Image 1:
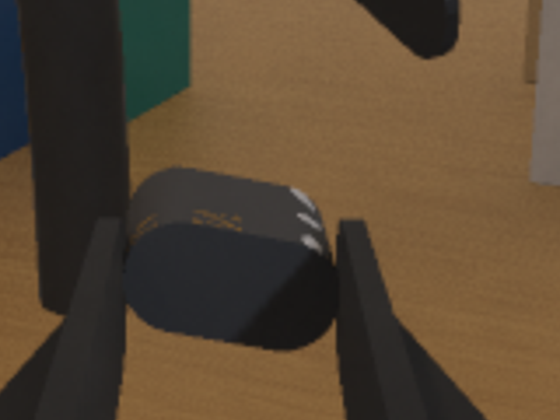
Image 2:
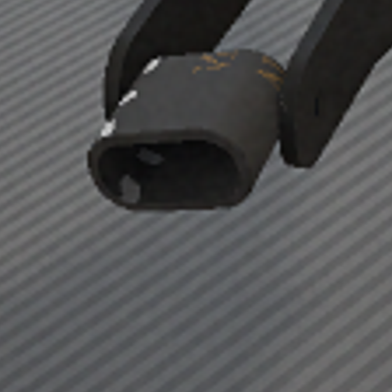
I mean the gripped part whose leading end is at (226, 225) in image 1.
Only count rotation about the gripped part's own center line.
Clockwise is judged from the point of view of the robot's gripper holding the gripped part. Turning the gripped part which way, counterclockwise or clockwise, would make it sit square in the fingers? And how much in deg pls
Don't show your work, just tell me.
counterclockwise, 12 degrees
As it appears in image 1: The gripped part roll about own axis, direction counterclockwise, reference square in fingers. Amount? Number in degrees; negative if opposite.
-12
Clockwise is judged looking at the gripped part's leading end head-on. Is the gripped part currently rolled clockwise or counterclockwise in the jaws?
counterclockwise
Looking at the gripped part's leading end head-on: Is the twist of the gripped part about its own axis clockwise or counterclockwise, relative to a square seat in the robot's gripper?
counterclockwise
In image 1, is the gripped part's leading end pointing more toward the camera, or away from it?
away
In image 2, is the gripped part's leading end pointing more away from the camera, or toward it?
toward
